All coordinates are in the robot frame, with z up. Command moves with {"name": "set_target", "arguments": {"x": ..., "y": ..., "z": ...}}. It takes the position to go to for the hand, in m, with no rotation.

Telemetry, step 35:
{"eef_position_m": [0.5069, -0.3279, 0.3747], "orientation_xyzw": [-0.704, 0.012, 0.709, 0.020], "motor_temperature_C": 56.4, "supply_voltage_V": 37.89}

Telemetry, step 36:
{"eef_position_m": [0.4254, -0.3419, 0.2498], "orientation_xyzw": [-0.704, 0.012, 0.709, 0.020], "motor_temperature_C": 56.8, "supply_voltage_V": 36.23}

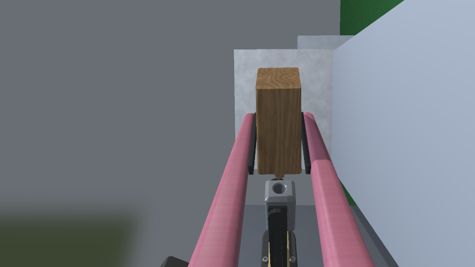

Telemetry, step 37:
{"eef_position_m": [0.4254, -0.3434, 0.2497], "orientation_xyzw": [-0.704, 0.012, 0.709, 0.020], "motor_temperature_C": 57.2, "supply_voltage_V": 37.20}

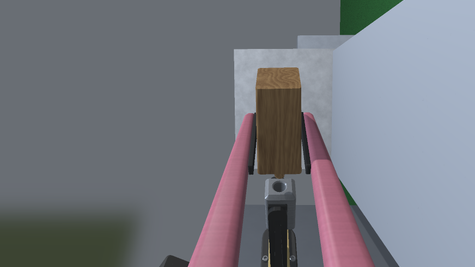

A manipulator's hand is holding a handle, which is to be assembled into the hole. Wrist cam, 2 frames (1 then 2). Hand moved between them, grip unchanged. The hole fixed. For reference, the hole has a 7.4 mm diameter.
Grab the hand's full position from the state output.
[0.4254, -0.3434, 0.2497]
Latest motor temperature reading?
57.2 C
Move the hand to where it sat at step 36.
{"name": "set_target", "arguments": {"x": 0.4254, "y": -0.3419, "z": 0.2498}}
